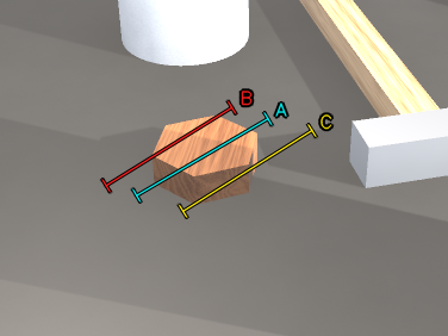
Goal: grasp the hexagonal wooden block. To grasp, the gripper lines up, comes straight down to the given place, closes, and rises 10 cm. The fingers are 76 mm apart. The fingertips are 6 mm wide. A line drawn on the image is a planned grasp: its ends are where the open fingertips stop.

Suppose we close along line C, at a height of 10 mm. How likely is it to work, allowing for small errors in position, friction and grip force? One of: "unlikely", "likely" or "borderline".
unlikely
